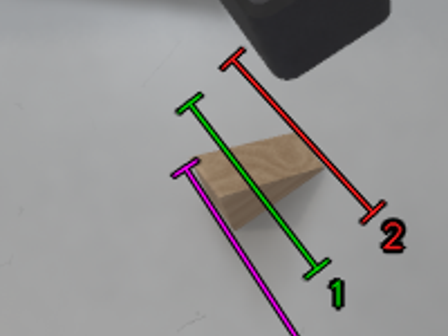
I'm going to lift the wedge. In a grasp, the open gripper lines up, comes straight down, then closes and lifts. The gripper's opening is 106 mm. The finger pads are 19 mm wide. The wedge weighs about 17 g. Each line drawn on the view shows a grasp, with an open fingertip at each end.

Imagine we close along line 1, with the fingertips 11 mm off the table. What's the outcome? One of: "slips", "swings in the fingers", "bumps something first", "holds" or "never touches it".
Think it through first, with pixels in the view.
Open fingertips: [189, 103] and [317, 268]
Way in: clear.
The fingers overlap it by 25 mm from their tips.
Width at the pads: 23 mm
Once gripped, the pads press on it head-on.
Weight: about 17 g
Center of mass: [249, 179], 1 mm horizontally from the middle of where it's gripped
The pads can hold that.
Answer: holds
